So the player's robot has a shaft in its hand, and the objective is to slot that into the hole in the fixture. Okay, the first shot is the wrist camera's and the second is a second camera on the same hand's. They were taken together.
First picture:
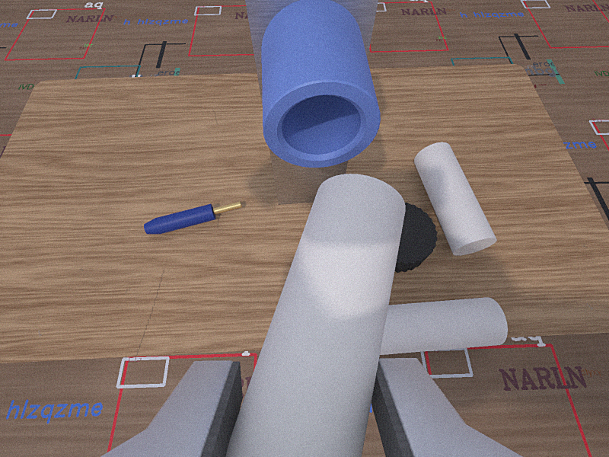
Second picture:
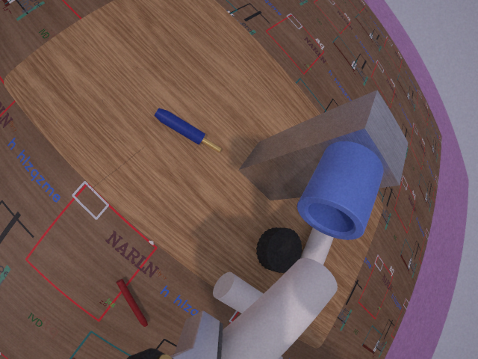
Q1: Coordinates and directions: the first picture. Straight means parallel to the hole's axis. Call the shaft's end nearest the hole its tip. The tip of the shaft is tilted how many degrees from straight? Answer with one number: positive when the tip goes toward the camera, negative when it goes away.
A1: -8°
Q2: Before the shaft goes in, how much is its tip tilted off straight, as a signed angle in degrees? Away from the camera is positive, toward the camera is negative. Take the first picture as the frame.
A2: +8°
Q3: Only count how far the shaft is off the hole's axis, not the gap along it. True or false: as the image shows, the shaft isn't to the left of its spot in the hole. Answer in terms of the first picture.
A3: True
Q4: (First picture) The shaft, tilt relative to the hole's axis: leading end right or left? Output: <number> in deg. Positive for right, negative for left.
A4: 20
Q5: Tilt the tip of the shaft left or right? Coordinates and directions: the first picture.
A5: Left
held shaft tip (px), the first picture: (359, 204)
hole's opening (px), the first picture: (321, 131)
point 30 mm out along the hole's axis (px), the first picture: (332, 218)
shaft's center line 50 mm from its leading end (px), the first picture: (304, 411)
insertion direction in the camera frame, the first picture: [-0.07, -0.90, 0.43]
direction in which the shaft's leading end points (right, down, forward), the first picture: [0.29, -0.84, 0.46]
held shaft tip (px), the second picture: (315, 277)
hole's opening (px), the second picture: (329, 220)
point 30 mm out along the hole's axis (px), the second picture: (301, 276)
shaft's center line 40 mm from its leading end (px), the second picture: (254, 341)
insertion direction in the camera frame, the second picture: [0.53, -0.74, 0.40]
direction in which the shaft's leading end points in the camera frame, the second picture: [0.72, -0.45, 0.53]
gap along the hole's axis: 27 mm
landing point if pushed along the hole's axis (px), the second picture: (338, 229)
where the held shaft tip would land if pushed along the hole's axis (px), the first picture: (346, 128)
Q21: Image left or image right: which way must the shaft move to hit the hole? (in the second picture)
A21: Image left
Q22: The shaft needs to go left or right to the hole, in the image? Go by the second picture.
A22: Left
